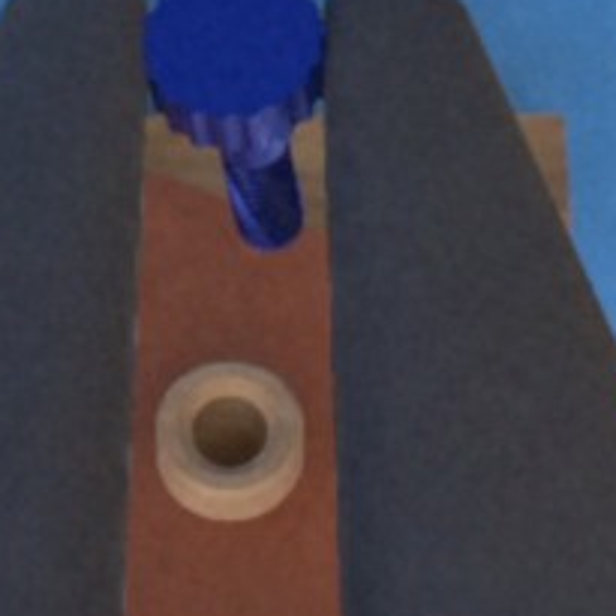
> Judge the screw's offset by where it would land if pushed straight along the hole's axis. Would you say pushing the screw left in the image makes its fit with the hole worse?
No

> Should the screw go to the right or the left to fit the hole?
It should go to the left.

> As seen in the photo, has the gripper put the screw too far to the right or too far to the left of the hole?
It has put it too far to the right.

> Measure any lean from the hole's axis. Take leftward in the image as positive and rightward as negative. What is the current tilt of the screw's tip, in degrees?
-5°

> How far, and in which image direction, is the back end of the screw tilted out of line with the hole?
5° to the left

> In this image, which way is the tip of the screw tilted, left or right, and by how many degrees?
Right, 5 degrees

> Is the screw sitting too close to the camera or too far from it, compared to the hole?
Too close

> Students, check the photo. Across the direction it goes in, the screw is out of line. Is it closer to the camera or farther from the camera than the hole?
Closer

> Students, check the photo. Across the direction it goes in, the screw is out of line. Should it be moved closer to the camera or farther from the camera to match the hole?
Farther
